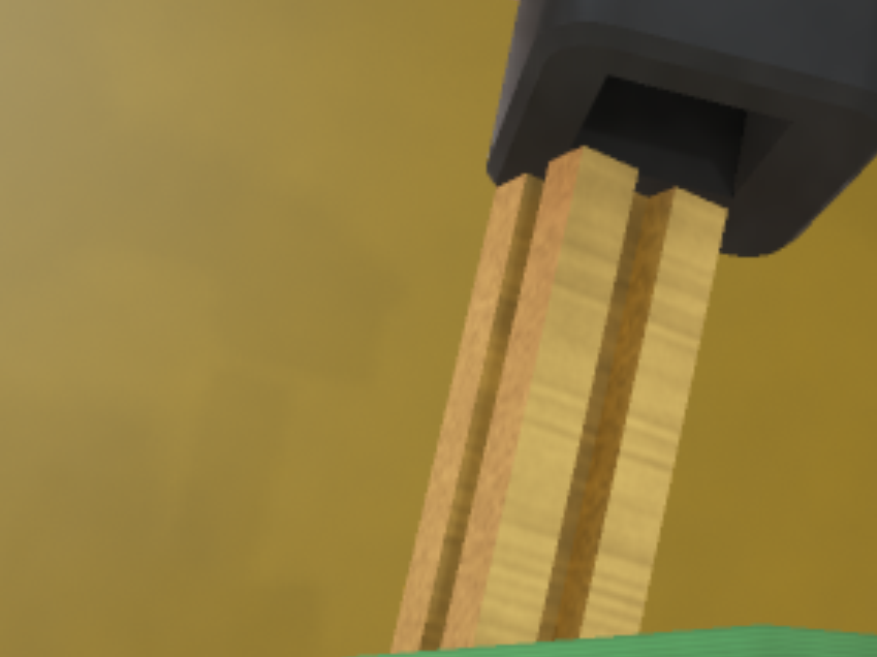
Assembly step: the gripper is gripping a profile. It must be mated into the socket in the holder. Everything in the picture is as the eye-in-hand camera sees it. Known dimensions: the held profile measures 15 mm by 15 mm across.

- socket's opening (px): (673, 140)
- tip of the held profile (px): (609, 198)
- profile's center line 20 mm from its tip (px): (561, 415)
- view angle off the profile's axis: 69 degrees
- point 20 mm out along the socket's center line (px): (636, 350)
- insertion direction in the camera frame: [0.19, -0.97, 0.17]
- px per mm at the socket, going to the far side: 5.3
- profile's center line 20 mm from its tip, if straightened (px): (569, 412)
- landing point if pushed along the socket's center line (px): (621, 128)

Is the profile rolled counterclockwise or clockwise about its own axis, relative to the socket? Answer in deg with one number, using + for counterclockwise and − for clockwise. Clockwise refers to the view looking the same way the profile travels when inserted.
-20

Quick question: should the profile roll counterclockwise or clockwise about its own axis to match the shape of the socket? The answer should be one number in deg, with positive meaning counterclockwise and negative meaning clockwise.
20

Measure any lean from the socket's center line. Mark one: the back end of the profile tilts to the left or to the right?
left

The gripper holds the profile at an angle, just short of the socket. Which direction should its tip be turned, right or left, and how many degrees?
Left, 2 degrees

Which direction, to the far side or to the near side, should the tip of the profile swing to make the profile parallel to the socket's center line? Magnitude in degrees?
far side, 3 degrees

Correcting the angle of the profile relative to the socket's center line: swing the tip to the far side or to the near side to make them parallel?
far side

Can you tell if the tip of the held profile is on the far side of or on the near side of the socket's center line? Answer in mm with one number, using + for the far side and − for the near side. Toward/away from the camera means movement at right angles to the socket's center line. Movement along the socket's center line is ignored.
-1

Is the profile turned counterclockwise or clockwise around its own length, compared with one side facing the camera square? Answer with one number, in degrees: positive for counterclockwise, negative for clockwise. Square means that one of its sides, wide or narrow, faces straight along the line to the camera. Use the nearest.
-29
